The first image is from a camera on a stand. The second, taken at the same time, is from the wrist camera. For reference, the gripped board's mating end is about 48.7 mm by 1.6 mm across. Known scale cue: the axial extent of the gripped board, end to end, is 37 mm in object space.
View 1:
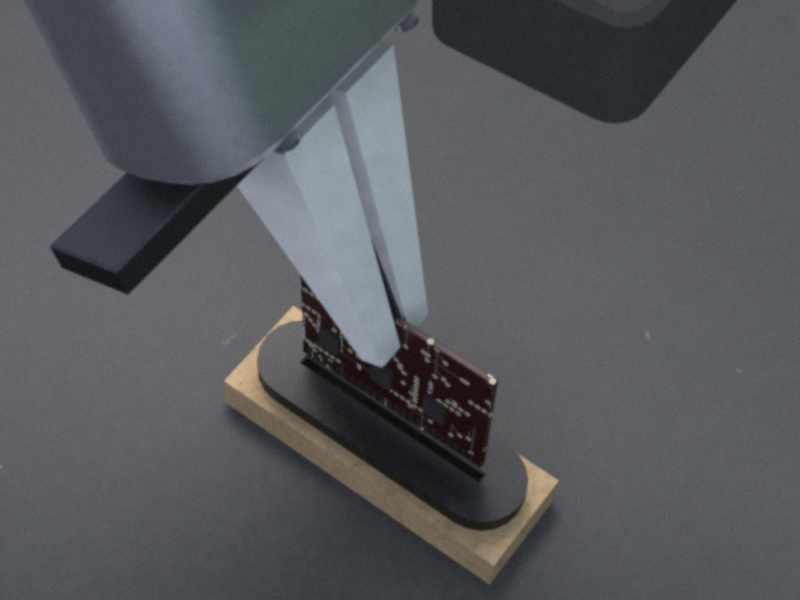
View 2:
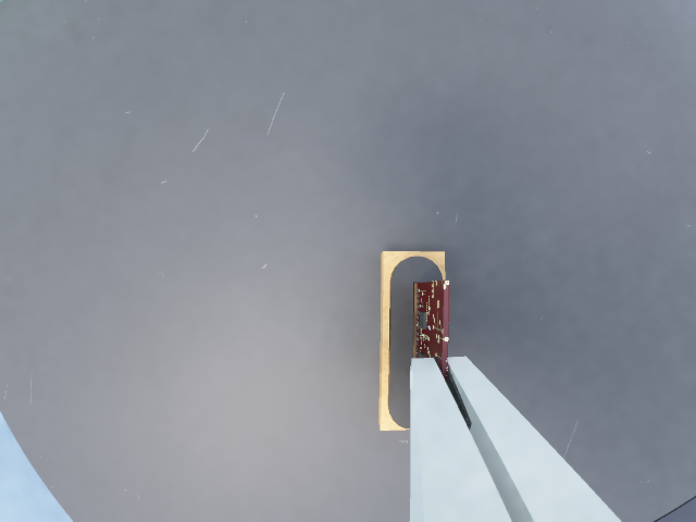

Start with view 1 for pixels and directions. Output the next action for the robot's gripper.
It's lined up and straight, so slide it straight in.
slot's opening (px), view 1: [391, 417]
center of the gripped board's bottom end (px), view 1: [392, 406]
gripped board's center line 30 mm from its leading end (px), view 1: [396, 336]
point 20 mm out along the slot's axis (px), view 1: [395, 373]
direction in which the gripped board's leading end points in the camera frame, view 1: [-0.03, 0.54, 0.84]
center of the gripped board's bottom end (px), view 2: [418, 347]
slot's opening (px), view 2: [416, 345]
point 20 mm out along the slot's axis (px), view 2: [427, 354]
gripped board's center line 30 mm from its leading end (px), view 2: [438, 364]
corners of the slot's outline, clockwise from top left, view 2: [414, 283], [419, 283], [416, 404], [411, 404]
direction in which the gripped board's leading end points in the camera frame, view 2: [-0.01, 0.08, 1.00]
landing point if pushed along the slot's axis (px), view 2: [415, 345]
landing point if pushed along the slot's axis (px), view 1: [391, 416]
